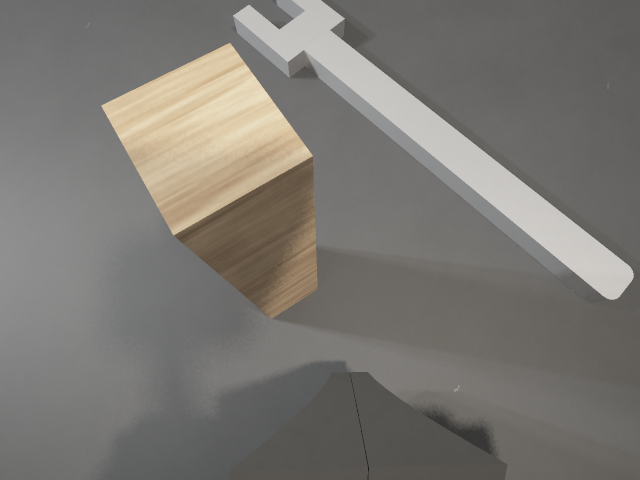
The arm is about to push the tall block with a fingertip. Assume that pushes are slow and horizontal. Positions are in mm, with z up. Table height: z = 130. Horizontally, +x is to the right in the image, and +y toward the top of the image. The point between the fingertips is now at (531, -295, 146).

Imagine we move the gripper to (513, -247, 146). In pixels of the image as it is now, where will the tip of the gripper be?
(299, 257)

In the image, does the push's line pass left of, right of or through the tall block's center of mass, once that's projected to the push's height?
Right of it

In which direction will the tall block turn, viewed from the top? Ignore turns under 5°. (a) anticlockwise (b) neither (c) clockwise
a

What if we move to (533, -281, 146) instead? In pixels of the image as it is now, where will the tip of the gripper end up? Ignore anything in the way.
(354, 346)
